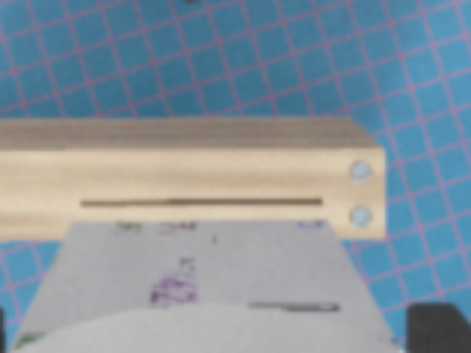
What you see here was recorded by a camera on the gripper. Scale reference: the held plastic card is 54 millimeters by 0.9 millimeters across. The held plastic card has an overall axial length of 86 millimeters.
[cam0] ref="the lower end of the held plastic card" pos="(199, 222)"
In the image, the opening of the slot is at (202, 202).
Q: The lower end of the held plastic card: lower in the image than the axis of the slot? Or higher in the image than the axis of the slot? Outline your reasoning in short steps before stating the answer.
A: Tip at (199, 222), slot at (202, 202)
Gap along the axis ≈ 9.9 mm
Pushed straight in, it lands at (200, 209)
Its miss has a component of 7.1 px down in the image
Scale that way ≈ 4.49 px/mm
Offset = 7.1 / 4.49 = 1.6 mm
Final answer: lower
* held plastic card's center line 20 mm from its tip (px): (200, 251)
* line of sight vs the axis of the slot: 14°
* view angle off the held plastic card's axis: 16°
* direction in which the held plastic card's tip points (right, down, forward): [-0.02, 0.00, 1.00]
